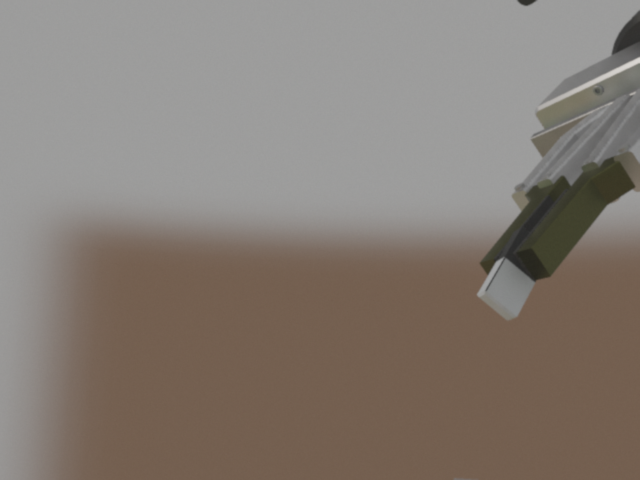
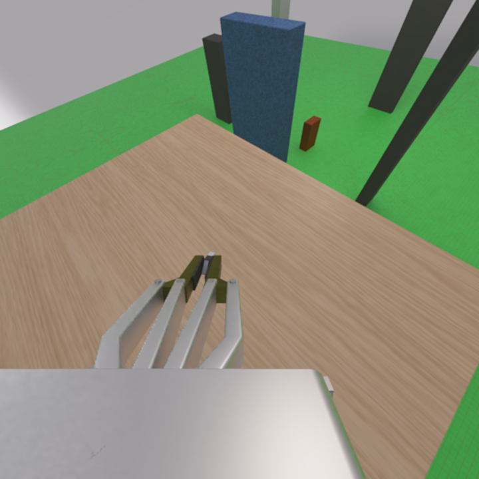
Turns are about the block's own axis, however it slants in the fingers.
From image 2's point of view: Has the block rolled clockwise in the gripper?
yes

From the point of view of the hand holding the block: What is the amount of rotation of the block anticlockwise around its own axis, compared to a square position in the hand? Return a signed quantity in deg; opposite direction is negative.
-13.2
